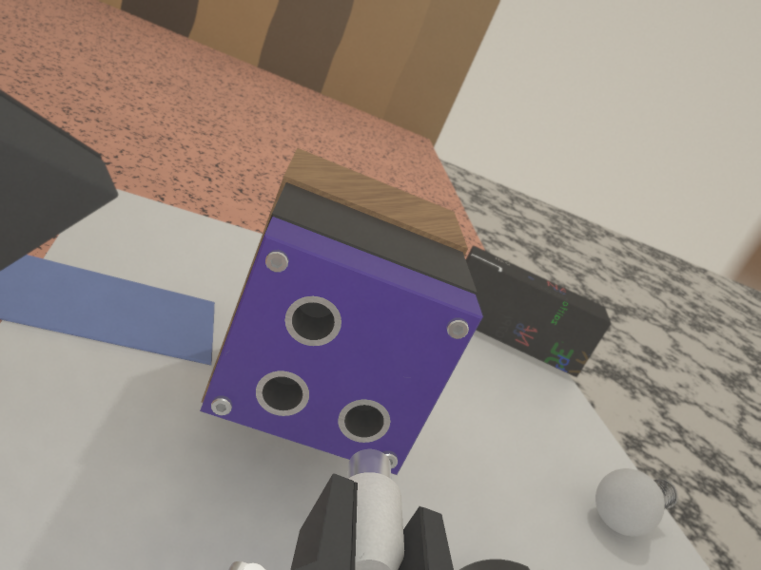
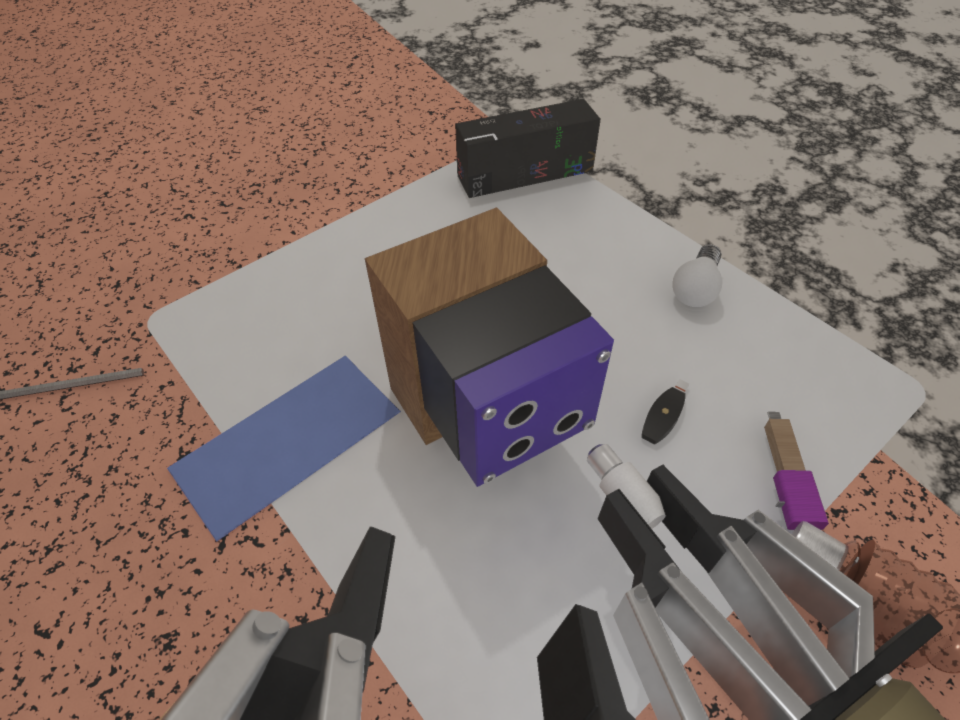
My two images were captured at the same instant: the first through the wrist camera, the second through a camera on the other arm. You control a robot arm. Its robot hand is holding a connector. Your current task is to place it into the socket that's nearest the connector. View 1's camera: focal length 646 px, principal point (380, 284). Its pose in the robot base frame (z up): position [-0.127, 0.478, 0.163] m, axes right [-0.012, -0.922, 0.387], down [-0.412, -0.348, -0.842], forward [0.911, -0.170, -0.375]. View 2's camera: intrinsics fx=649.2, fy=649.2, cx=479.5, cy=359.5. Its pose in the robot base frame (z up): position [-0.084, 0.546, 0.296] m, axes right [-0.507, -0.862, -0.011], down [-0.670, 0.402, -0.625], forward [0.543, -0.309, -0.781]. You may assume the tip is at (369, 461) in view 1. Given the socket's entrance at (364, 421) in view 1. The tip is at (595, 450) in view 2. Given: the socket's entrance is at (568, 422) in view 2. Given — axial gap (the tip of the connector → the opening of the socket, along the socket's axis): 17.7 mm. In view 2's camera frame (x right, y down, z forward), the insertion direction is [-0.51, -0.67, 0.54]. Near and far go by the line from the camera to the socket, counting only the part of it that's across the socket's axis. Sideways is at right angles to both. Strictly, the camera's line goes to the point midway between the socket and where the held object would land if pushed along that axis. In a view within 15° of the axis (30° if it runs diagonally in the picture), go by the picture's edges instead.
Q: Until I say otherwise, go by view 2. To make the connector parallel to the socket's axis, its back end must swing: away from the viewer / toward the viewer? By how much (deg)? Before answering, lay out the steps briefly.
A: Tip at (595, 450)
30 mm back along its center line: (639, 505)
If it were straight, that would be at (639, 505)
The difference has a component of 0.0 px away from the viewer
At about 0.66 px/mm, that's 0.0 / 0.66 = 0.0 mm
Its back end leans asin(0.0 / 30) = 0° that way
Final answer: 0°
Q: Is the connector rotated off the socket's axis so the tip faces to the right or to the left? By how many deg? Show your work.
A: Tip at (595, 450)
30 mm back along its center line: (639, 505)
If it were straight, that would be at (639, 505)
The difference has a component of 0.0 px to the right
At about 2.47 px/mm, that's 0.0 / 2.47 = 0.0 mm
Its back end leans asin(0.0 / 30) = 0° that way
Final answer: 0°
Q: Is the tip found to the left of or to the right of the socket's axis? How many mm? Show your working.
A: Tip at (595, 450), socket at (568, 422)
Gap along the axis ≈ 17.7 mm
Pushed straight in, it lands at (571, 420)
Its miss has a component of 3.6 px to the right
Scale that way ≈ 2.25 px/mm
Offset = 3.6 / 2.25 = 1.6 mm
Final answer: right, 1.6 mm
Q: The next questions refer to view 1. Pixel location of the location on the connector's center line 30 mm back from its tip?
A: (369, 545)
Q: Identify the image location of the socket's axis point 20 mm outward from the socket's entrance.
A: (363, 465)
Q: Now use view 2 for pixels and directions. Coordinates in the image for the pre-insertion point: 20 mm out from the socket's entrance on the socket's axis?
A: (595, 456)
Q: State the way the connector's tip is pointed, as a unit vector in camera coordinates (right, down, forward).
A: [-0.51, -0.67, 0.54]
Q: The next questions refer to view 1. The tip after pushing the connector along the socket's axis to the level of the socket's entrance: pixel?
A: (369, 423)
